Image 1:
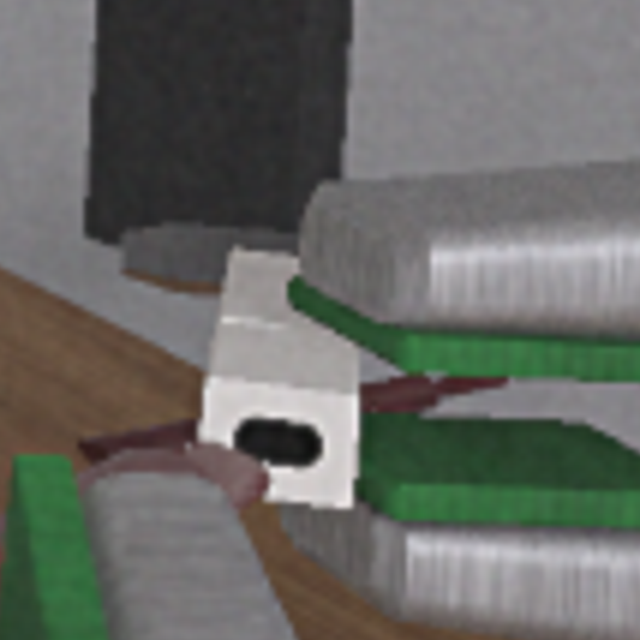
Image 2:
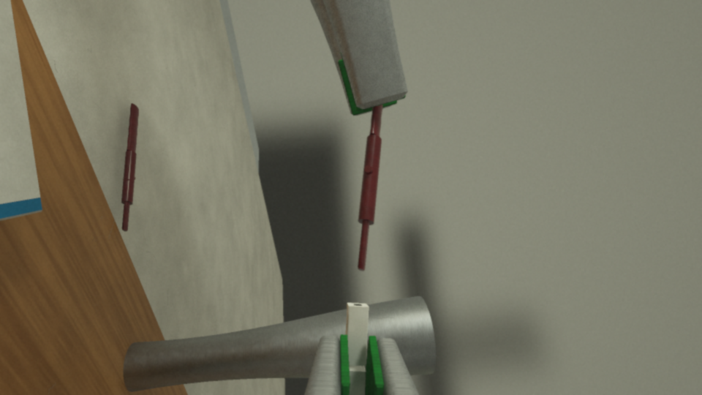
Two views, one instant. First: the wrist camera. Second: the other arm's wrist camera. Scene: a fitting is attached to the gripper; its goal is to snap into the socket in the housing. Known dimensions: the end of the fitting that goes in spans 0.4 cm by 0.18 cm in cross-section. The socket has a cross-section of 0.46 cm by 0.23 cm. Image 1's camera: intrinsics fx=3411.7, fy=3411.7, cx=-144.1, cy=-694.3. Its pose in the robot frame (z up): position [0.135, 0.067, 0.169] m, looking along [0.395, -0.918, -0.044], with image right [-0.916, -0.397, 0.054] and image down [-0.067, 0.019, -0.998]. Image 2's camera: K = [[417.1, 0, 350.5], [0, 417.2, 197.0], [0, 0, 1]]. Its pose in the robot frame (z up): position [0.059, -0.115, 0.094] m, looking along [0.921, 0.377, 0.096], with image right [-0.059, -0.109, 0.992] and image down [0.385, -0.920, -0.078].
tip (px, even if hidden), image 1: (234, 467)
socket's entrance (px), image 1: (278, 442)
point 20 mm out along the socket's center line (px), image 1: (270, 539)
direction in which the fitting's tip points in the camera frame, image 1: [0.31, 0.19, 0.93]
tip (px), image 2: (361, 269)
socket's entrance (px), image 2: (357, 304)
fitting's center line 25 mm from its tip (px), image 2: (369, 189)
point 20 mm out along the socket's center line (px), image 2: (361, 233)
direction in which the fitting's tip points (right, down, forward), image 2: [-0.11, 0.94, -0.32]
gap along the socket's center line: 9.7 mm
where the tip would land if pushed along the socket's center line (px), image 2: (359, 304)
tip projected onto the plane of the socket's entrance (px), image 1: (239, 424)
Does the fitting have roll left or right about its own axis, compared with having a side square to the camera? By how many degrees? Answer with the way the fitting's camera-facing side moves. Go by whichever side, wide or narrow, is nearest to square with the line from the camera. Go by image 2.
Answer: Hard to tell from this view: somewhere between 17° left and 17° right. A closer look or another angle would help.
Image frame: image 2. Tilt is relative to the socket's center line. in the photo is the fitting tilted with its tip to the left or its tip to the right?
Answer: left
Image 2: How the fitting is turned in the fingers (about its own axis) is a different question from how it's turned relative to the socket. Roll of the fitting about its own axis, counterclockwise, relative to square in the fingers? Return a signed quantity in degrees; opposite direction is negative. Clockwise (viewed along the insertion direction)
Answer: -21
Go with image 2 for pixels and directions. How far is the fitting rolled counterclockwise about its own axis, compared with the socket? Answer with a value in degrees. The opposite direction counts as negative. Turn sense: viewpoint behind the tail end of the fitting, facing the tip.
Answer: -17
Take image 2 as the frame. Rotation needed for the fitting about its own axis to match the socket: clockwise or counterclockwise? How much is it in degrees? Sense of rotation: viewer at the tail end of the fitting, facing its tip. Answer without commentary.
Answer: counterclockwise, 17°
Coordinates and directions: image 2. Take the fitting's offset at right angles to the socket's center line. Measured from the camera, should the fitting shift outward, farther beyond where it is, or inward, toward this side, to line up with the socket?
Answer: Inward
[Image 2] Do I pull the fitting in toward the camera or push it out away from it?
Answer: Pull it in toward the camera, 2.1 mm.
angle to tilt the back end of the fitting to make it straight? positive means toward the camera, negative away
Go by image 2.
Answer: +11°
